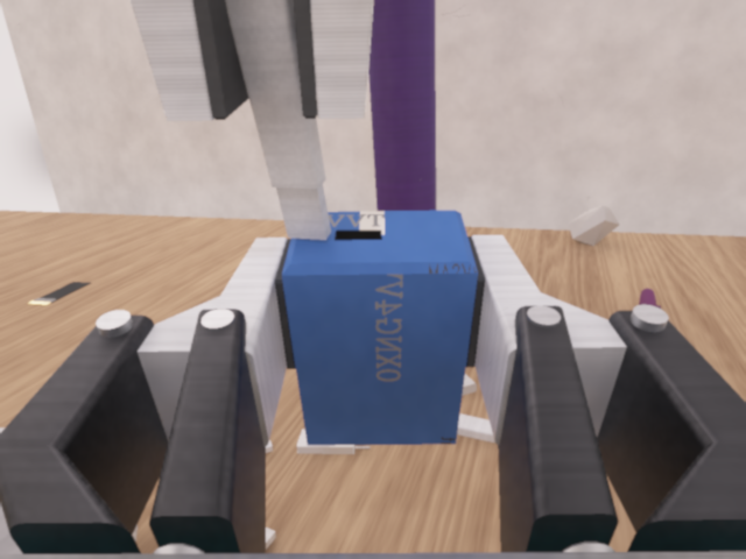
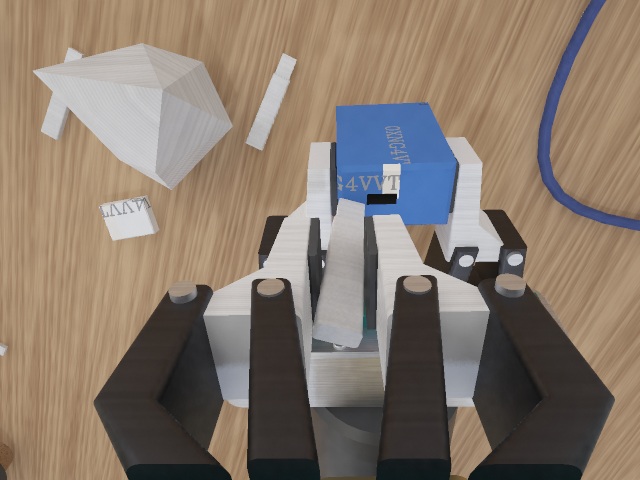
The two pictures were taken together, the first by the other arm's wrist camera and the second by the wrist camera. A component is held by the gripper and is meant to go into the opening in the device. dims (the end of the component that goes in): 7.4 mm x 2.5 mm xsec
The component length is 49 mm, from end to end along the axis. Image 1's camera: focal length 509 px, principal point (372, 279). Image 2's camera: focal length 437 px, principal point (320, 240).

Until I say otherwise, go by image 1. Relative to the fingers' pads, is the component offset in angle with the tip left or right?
right
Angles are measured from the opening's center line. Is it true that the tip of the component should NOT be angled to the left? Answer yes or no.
no
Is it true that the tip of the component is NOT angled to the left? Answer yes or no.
yes
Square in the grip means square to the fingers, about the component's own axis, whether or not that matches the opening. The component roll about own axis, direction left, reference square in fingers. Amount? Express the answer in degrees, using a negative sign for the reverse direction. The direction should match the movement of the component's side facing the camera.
+16
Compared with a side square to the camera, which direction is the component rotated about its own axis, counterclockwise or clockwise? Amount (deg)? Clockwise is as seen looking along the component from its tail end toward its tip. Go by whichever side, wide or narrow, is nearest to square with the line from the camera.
clockwise, 28 deg
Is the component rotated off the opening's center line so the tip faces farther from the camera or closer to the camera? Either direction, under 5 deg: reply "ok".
ok
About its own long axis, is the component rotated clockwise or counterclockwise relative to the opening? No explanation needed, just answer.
clockwise
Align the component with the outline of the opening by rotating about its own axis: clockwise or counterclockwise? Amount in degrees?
counterclockwise, 16 deg
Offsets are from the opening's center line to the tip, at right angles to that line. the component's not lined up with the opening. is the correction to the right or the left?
to the right
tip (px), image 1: (309, 235)
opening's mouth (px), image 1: (358, 234)
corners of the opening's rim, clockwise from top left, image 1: (335, 230), (381, 229), (382, 239), (334, 240)
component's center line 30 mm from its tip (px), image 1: (272, 55)
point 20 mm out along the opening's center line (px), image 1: (354, 125)
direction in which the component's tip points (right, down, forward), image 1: [0.11, 0.81, 0.58]
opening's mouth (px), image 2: (381, 199)
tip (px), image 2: (351, 204)
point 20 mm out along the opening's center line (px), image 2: (388, 242)
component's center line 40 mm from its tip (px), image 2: (340, 304)
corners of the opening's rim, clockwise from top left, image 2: (366, 194), (397, 193), (396, 203), (366, 204)
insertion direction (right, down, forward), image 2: [0.03, -0.60, 0.80]
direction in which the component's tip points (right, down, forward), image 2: [0.12, -0.59, 0.80]
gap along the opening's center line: 0.6 mm
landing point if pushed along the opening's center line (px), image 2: (351, 203)
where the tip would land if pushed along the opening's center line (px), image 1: (310, 238)
